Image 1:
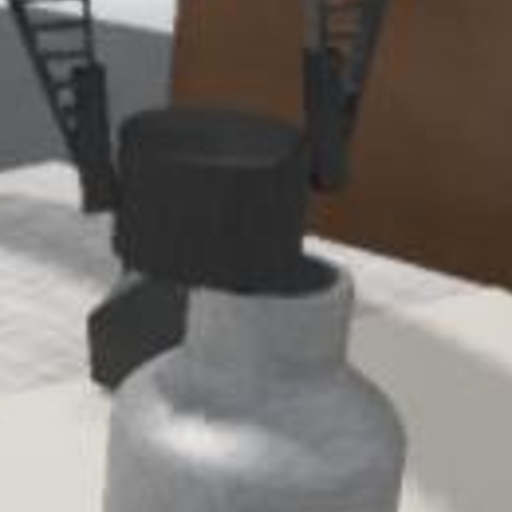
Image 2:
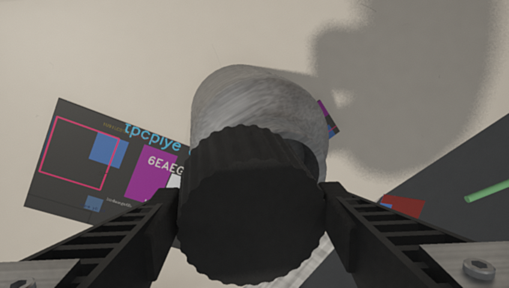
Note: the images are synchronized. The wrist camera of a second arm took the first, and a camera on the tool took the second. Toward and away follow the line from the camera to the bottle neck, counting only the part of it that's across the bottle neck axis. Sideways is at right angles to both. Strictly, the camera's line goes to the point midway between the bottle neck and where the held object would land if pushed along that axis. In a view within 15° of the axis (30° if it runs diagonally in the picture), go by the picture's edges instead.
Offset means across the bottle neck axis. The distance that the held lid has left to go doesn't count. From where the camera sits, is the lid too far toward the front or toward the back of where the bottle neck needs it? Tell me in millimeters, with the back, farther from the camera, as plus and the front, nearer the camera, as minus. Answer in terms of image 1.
-1 mm

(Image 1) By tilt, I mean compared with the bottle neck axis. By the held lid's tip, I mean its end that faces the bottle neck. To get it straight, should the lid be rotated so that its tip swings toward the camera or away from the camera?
Toward the camera

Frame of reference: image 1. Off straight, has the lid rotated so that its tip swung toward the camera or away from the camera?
Away from the camera

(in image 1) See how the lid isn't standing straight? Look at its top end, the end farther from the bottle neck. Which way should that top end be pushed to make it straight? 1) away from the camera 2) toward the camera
1

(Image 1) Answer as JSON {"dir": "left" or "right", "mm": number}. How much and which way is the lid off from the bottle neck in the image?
{"dir": "left", "mm": 16}

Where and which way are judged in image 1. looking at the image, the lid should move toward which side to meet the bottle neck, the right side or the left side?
the right side

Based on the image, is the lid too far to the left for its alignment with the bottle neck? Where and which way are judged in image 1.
Yes
